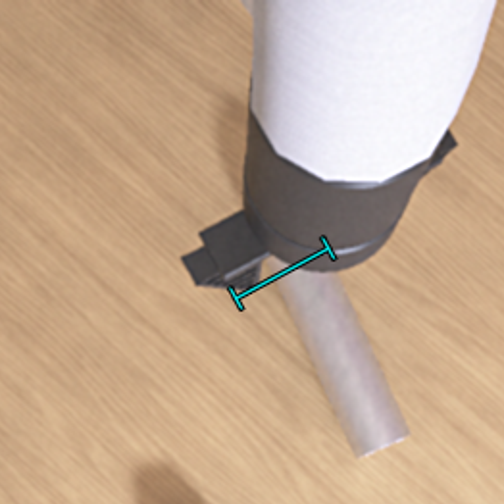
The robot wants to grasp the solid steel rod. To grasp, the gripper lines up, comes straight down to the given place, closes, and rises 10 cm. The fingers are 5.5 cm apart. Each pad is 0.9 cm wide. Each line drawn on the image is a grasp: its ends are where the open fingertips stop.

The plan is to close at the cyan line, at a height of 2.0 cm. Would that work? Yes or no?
No
